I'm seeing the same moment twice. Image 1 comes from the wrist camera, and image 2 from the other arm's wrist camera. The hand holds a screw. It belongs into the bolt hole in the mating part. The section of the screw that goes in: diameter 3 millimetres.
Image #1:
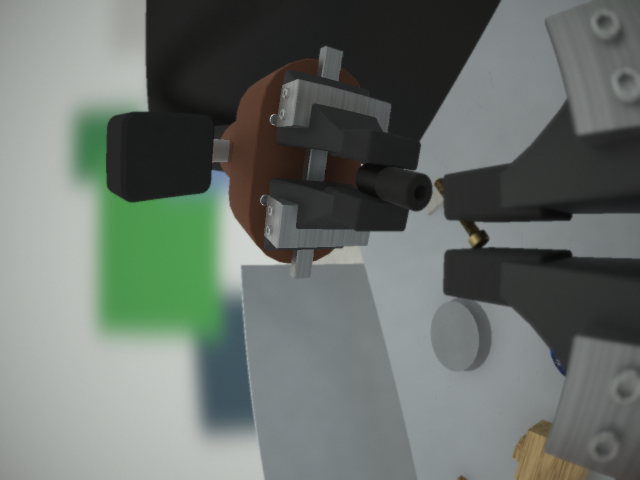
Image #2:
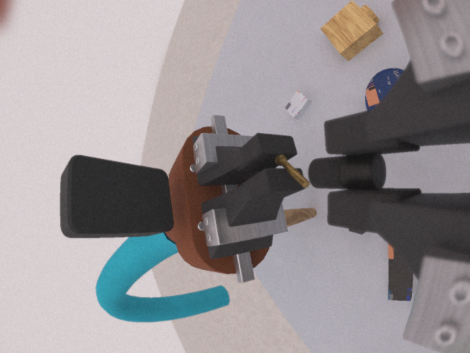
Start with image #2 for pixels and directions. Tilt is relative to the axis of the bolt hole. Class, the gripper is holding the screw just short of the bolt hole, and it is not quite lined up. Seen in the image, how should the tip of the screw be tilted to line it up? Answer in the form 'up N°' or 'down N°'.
up 34°
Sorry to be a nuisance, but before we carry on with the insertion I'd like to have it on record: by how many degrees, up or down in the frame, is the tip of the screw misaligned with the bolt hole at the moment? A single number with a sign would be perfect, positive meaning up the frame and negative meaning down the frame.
-34°
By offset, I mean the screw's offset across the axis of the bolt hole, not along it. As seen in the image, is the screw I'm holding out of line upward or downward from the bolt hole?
downward
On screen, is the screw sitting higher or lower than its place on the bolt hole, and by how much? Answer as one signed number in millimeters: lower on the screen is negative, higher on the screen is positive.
-4.0 mm
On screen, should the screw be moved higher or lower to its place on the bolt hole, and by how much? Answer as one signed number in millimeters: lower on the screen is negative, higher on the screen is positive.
+4.0 mm
